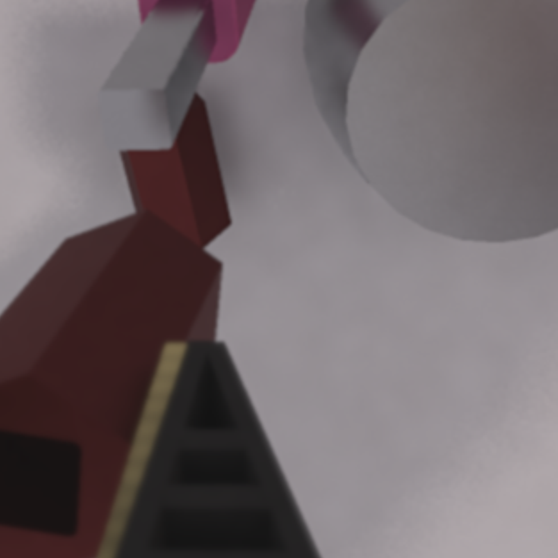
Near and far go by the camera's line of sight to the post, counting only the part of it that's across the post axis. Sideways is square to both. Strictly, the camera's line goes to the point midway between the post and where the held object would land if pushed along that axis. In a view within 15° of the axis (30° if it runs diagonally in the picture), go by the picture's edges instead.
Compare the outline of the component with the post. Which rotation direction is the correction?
Counterclockwise
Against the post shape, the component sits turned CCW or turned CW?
CW
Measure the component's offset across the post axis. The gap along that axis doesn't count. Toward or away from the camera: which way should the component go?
Toward the camera
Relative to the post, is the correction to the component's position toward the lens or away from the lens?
Toward the lens
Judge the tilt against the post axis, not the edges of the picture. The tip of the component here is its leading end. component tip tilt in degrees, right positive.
7
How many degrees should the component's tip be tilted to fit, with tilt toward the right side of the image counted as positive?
-7°
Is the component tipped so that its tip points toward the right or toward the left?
Its tip points toward the right.
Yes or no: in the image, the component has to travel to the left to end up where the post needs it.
Yes
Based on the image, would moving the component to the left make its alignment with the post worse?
No
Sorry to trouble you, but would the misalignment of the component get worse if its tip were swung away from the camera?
Yes
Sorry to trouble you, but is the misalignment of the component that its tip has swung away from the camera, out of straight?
Yes
